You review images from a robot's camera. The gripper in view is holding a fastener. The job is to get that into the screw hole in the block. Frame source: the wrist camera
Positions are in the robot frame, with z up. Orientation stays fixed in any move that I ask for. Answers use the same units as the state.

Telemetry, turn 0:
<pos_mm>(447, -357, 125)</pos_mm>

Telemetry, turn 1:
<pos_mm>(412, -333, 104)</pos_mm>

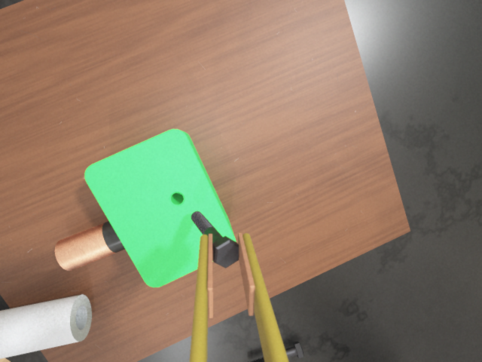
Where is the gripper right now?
(412, -333, 104)
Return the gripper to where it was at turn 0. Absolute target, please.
(447, -357, 125)
